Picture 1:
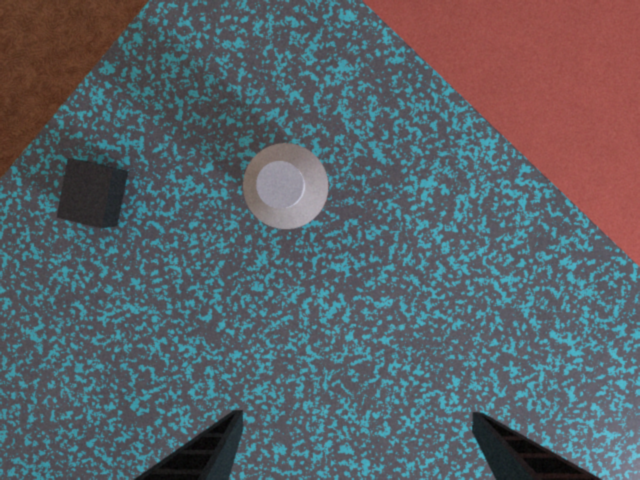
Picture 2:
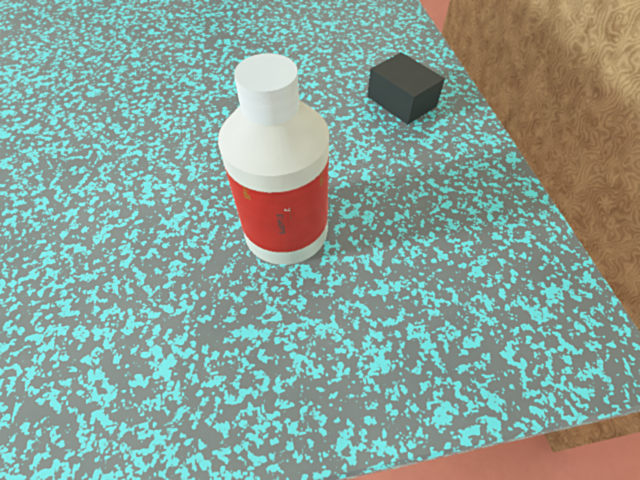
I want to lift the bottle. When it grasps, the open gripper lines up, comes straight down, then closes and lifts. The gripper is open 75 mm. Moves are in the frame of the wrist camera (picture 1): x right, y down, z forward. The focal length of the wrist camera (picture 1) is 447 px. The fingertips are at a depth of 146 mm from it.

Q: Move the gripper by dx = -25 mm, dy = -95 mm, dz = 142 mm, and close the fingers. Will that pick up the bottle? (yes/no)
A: yes
